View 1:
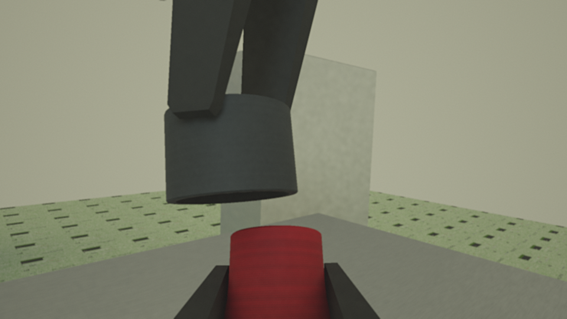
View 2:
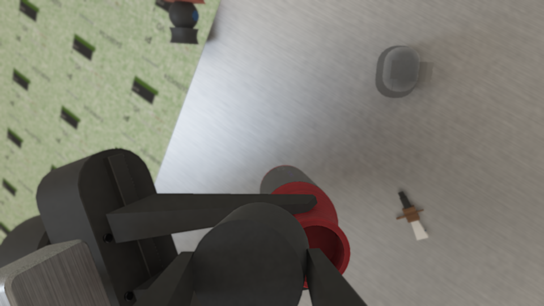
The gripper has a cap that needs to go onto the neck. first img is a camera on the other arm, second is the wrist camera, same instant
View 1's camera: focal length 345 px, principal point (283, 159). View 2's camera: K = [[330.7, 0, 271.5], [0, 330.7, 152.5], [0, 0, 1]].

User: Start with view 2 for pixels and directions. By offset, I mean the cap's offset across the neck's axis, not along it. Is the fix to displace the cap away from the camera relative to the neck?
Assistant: Yes
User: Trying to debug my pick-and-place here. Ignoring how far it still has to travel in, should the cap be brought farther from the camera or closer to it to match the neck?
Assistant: Farther
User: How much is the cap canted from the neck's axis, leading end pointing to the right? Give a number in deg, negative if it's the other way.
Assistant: 13
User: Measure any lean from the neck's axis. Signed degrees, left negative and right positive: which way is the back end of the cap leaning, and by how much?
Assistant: -13°
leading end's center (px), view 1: (234, 198)
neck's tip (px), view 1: (276, 235)
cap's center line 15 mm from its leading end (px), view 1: (230, 140)
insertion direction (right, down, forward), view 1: [0.02, 0.92, -0.40]
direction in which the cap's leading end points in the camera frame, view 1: [0.09, 0.98, -0.18]
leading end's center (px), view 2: (261, 248)
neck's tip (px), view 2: (315, 254)
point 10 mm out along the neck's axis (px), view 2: (320, 265)
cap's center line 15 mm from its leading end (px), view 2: (251, 267)
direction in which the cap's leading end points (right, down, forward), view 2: [0.19, -0.08, 0.98]
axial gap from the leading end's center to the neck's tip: 6.0 mm
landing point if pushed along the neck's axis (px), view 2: (261, 242)
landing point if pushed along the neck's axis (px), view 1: (233, 221)
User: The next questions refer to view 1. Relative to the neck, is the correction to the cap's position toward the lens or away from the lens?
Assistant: Away from the lens
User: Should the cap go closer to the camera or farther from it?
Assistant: Farther
